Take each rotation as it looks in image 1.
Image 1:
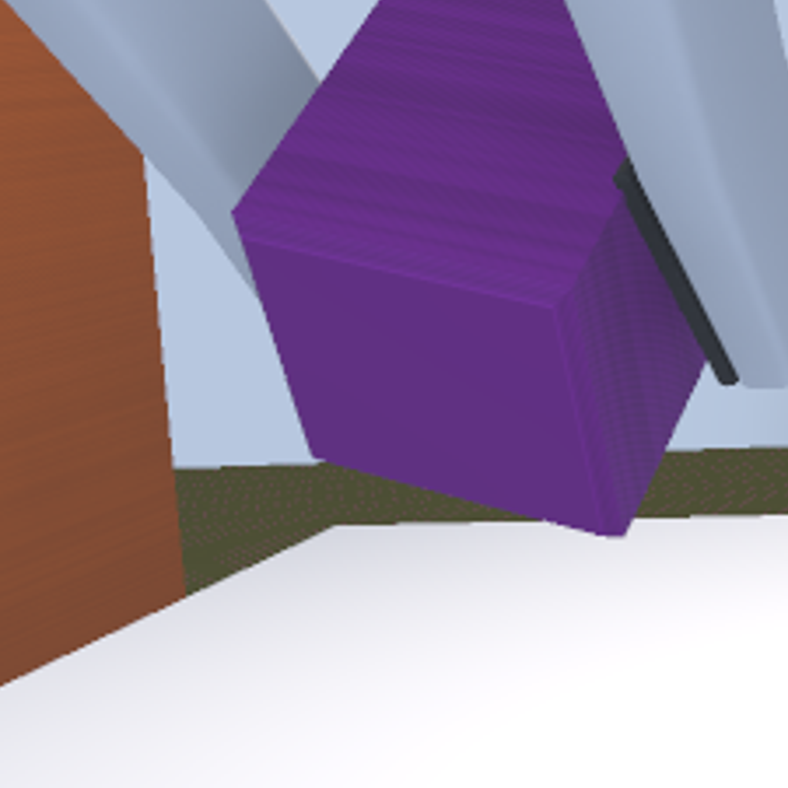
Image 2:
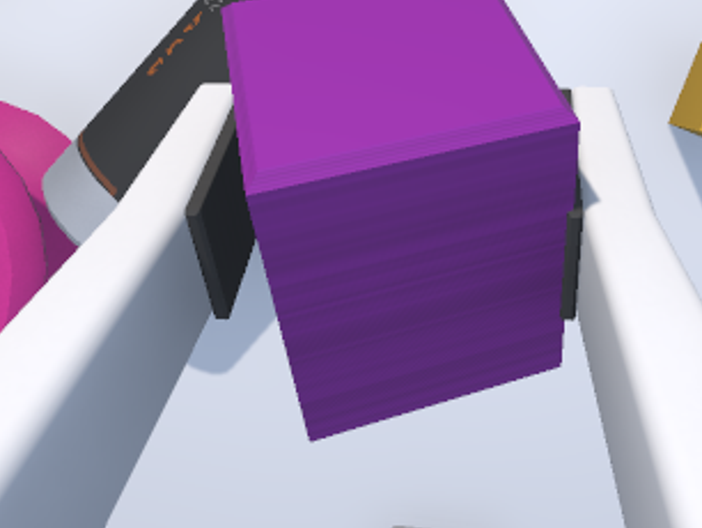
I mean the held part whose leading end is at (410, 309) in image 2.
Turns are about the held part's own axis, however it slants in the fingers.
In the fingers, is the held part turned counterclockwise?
no

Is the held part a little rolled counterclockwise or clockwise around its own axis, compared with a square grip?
clockwise
